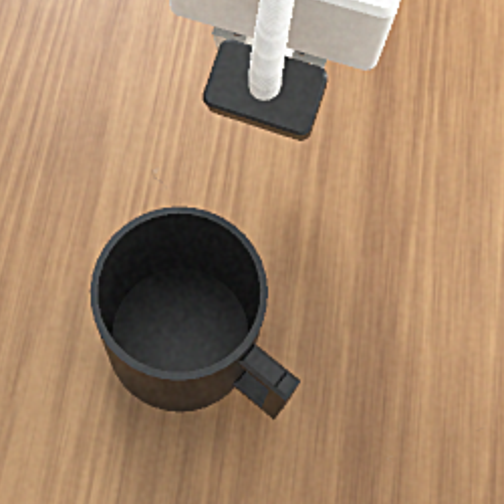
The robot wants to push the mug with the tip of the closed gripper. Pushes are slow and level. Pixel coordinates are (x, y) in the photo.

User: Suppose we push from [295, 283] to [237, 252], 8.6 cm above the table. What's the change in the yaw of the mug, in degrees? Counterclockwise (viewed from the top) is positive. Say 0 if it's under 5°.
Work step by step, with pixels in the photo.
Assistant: In the photo, it goes mostly left.
The center of mass is at [188, 325]. Projected to the push's height, it's at [188, 303].
The push's line passes above the center of mass.
Pushing left, above the center of mass, turns it counterclockwise.
Answer: 26
